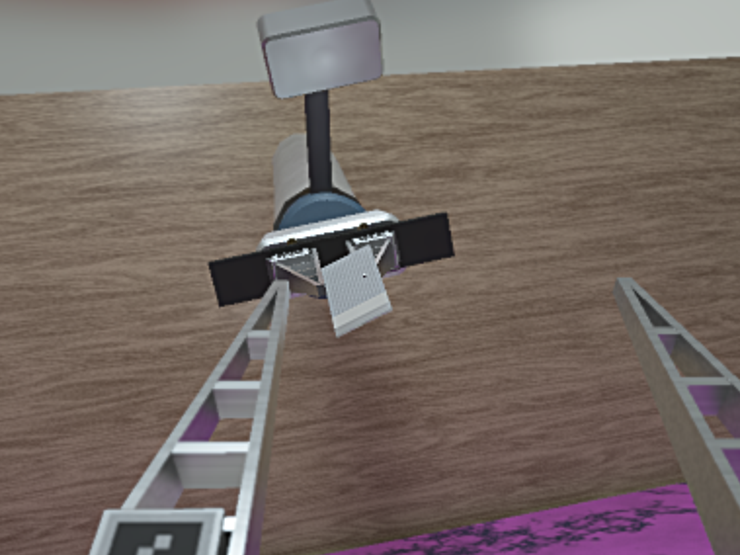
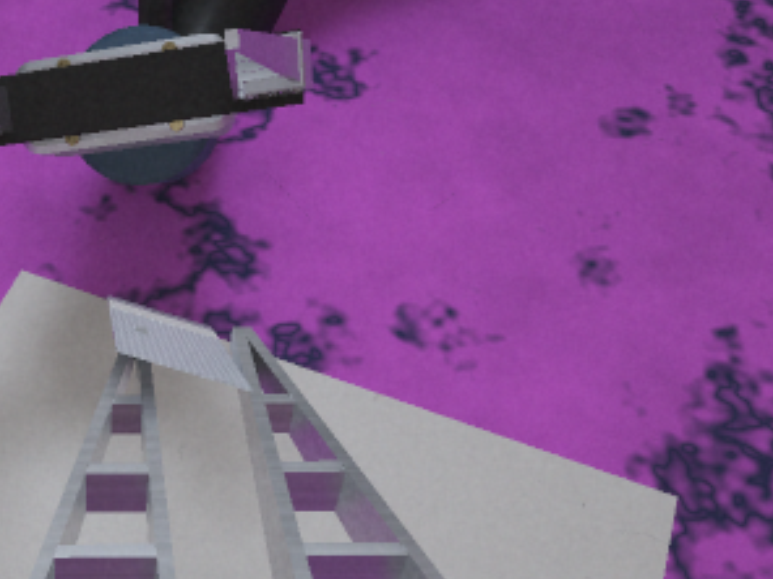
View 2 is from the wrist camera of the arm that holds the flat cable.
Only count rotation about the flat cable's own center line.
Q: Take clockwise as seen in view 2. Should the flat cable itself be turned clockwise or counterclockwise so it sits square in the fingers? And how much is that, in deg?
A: counterclockwise, 18°

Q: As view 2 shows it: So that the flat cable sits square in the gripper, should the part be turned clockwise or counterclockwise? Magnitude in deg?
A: counterclockwise, 18°

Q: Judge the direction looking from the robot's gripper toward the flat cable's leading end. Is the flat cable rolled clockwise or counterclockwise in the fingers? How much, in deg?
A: clockwise, 18°

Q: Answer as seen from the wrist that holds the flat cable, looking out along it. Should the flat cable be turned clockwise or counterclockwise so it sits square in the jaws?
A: counterclockwise

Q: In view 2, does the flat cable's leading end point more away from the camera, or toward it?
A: away
